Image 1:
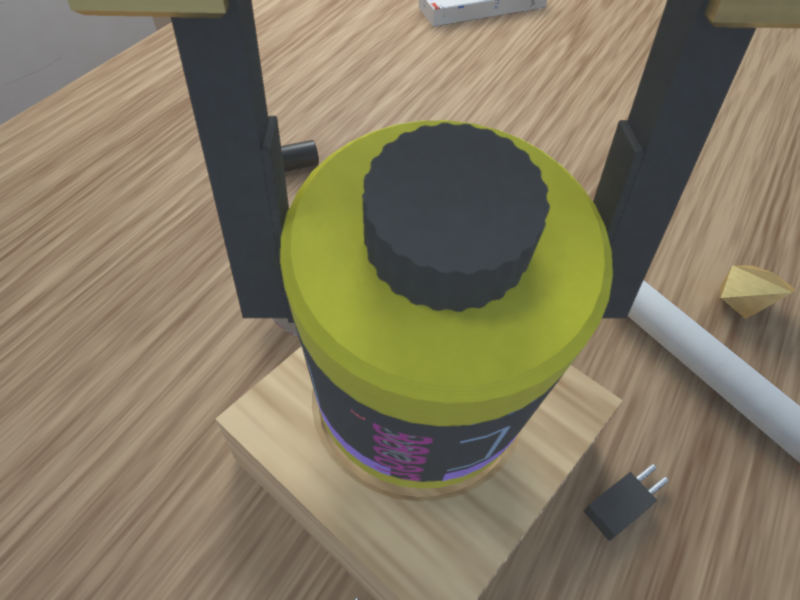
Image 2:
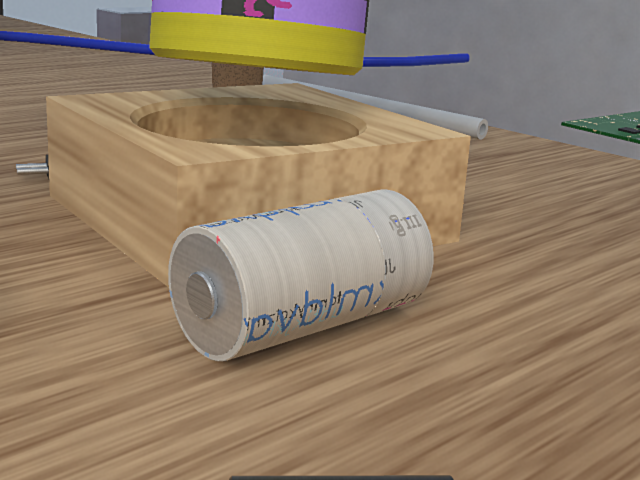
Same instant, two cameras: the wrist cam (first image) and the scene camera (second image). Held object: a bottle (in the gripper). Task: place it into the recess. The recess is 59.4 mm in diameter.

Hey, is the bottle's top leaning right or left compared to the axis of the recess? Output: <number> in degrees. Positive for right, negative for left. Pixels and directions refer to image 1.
1
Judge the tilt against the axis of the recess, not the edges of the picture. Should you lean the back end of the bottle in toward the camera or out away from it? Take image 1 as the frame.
away
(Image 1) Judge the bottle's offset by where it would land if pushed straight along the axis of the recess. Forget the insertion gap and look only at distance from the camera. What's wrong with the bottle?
Too close to the camera.
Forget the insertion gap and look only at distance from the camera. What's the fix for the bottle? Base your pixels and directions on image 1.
Move it away from the camera.
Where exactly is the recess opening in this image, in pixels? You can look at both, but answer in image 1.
(418, 395)
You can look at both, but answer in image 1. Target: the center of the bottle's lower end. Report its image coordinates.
(421, 383)
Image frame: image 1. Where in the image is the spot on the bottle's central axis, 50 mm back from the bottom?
(436, 299)
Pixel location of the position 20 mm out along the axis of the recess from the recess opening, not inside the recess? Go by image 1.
(422, 360)
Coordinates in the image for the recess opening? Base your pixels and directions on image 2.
(249, 119)
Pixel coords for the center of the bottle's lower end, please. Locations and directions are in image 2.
(256, 66)
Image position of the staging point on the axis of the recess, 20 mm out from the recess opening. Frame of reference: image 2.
(252, 43)
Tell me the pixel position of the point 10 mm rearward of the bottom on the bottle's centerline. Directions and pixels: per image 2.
(259, 28)
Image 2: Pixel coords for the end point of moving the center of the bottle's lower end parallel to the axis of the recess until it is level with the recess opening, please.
(254, 116)
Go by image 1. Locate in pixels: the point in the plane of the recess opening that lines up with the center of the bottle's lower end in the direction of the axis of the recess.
(418, 406)
